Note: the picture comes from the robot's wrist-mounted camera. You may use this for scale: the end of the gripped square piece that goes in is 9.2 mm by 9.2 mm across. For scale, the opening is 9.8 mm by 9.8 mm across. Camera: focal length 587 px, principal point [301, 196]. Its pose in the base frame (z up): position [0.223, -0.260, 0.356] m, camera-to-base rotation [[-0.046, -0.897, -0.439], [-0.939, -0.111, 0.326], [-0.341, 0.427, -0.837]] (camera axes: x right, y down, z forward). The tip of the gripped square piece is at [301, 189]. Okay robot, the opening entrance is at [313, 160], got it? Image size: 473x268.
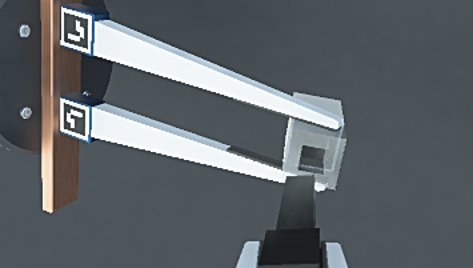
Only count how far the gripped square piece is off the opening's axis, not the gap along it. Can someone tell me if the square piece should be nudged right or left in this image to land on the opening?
It should be nudged right.

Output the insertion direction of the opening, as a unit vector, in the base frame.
[0.00, 0.33, -0.94]

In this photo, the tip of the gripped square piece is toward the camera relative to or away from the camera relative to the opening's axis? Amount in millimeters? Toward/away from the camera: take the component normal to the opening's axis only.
0.8 mm away

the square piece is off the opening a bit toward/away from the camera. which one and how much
away, 0.8 mm

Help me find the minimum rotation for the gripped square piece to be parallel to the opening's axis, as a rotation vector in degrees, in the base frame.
[1, -6, -2]

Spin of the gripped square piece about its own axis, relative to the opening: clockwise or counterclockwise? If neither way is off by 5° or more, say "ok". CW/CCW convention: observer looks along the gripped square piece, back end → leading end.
counterclockwise

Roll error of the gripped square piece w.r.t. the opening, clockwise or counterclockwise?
counterclockwise

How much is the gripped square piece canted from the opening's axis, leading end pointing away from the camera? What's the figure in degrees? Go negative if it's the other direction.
6

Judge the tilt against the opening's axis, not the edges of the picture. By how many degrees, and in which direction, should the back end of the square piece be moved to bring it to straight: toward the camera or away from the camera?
6°, away from the camera

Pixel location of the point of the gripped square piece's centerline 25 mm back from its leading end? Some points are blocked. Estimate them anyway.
[298, 217]

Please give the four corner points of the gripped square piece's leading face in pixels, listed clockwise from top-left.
[286, 176], [314, 174], [316, 201], [287, 203]

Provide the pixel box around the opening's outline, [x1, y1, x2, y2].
[297, 145, 329, 174]

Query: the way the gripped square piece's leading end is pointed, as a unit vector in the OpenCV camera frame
[0.03, -0.33, 0.94]

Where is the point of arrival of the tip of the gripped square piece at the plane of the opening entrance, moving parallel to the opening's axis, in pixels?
[302, 162]

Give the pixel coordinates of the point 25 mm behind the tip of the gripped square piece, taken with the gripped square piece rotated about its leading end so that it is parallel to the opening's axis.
[299, 226]

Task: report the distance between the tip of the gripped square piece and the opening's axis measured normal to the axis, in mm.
4.1
